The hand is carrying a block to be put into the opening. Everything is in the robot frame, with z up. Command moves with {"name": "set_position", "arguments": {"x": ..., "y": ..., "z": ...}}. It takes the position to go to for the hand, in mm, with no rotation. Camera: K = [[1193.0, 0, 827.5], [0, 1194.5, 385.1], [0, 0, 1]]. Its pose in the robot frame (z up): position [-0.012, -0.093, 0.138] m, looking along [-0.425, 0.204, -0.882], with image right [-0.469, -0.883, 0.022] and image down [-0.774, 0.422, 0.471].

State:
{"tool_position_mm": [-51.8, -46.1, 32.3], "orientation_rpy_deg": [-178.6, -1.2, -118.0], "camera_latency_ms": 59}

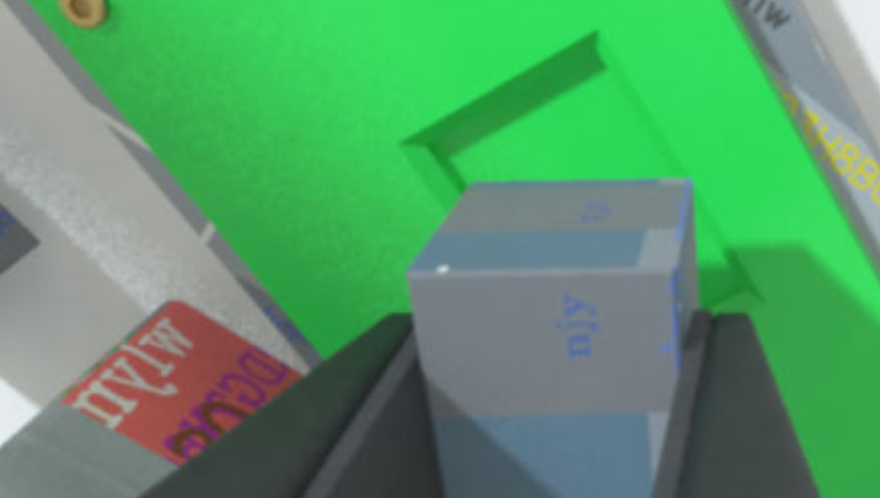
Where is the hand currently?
[-51.8, -46.1, 32.3]
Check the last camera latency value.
59 ms
